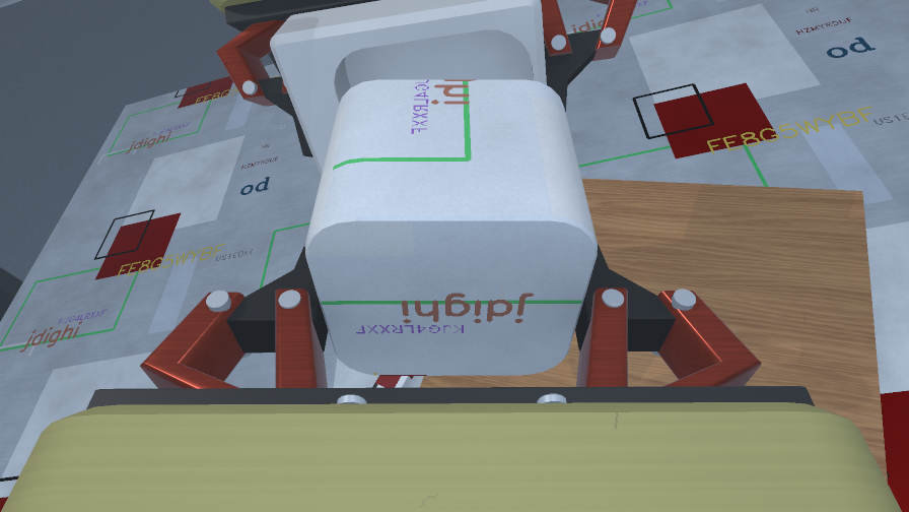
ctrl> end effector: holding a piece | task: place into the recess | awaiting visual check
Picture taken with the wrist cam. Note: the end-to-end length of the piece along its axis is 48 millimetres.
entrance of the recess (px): (442, 133)
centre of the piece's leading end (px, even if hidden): (451, 172)
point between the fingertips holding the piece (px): (451, 243)
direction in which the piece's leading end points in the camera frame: [-0.01, -0.75, 0.66]
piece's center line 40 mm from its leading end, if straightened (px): (438, 270)
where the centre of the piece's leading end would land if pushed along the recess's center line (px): (457, 124)
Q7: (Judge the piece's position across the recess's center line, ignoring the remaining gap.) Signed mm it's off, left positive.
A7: -4 mm
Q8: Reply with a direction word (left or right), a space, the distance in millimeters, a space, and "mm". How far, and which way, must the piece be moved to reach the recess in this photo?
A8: left 4 mm
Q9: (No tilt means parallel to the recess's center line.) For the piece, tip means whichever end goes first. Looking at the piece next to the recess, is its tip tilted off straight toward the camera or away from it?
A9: Its tip is tilted off toward the camera.
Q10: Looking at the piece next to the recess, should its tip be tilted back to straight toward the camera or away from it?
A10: Its tip should be tilted back away from the camera.
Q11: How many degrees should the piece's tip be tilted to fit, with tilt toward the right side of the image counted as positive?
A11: 5°
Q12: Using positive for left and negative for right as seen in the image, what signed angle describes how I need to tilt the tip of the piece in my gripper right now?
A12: -5°
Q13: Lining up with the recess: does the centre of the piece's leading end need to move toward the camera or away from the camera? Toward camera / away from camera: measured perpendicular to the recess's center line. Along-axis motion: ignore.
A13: away
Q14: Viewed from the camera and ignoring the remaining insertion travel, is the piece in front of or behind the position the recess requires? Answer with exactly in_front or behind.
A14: in_front
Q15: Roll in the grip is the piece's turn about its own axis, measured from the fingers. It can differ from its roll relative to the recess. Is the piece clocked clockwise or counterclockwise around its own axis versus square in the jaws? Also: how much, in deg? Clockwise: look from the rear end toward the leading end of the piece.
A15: 0°
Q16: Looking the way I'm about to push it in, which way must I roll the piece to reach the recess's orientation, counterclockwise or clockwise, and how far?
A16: Counterclockwise, 10°.
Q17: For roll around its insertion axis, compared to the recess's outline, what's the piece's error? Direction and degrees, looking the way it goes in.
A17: Clockwise 10°
